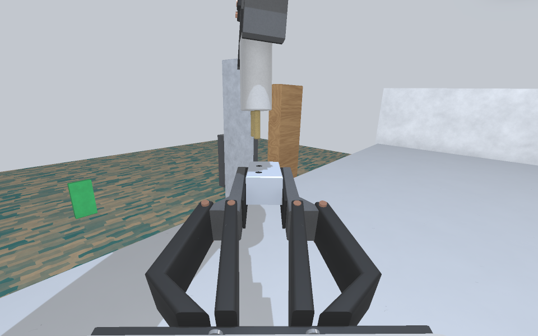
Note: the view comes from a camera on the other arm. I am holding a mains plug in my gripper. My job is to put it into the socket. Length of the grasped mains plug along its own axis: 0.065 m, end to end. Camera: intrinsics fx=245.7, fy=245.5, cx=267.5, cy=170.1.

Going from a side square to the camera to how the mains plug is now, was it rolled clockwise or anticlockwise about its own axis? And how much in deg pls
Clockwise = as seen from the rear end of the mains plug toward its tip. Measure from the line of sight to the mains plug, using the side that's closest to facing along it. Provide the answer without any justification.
Anticlockwise, 7°
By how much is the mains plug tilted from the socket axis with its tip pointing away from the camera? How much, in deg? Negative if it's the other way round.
-2
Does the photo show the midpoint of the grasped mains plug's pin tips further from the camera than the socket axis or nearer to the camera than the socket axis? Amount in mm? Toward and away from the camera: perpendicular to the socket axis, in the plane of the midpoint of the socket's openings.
Hard to tell from this view: probably between 2.0 mm nearer and 11.0 mm further. A closer look or another angle would help.
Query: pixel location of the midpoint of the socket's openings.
(258, 169)
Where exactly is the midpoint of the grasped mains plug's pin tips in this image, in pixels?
(255, 137)
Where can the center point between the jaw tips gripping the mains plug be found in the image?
(257, 56)
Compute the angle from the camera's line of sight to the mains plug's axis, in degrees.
85°
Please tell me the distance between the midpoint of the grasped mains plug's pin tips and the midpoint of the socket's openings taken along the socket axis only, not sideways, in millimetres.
22.9 mm
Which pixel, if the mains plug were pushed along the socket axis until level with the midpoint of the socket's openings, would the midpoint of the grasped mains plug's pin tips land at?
(255, 168)
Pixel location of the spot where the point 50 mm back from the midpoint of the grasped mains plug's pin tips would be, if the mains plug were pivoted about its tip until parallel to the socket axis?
(255, 61)
